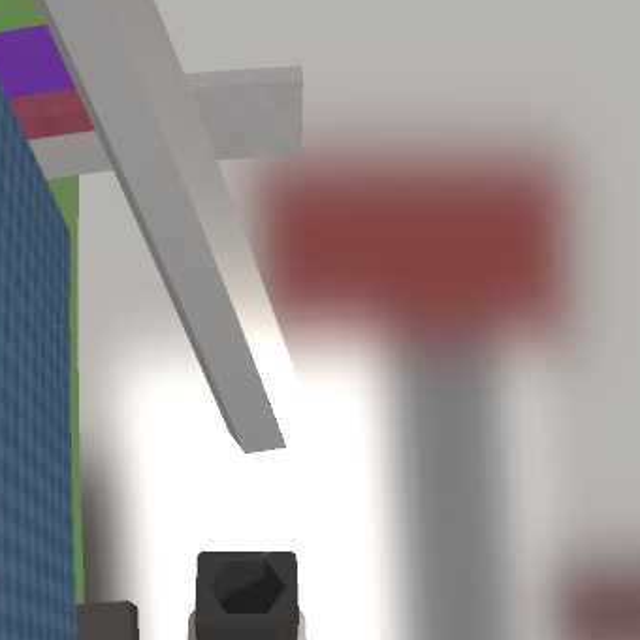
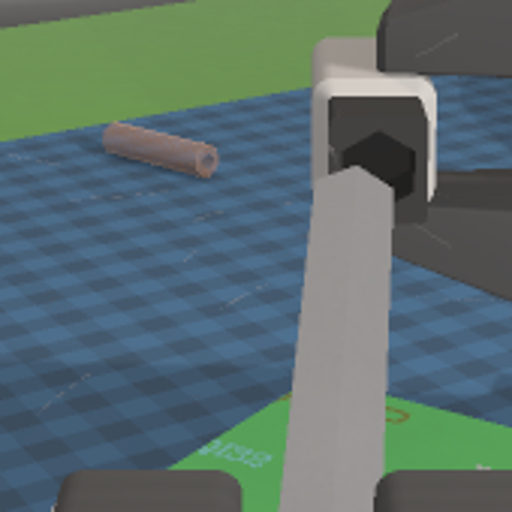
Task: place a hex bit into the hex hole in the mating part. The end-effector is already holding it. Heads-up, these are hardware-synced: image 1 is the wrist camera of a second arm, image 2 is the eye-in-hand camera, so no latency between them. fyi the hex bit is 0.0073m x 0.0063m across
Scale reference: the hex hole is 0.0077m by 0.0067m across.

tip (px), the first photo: (270, 429)
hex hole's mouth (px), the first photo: (246, 586)
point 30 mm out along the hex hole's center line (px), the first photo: (246, 343)
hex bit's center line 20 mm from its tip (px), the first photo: (192, 231)
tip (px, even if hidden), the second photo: (352, 200)
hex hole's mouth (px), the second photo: (378, 171)
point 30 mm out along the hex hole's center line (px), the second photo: (394, 266)
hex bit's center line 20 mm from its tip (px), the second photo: (341, 350)
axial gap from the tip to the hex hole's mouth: 18.5 mm
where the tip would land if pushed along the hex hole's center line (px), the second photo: (347, 149)
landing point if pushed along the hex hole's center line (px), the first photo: (267, 564)
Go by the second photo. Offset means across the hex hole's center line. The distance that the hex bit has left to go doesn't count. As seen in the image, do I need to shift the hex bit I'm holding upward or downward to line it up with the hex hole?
downward
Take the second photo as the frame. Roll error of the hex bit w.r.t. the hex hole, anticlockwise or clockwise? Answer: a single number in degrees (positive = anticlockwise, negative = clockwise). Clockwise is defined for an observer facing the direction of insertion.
-6
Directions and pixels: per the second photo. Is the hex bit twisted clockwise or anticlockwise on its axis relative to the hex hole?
clockwise
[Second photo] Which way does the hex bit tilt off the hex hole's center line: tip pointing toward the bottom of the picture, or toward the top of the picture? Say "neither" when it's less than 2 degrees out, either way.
up
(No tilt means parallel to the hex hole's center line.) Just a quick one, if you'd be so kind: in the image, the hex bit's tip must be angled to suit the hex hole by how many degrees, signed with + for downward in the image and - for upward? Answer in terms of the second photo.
+18°
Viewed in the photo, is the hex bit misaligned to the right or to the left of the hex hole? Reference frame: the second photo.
Left
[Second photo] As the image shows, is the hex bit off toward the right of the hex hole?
No
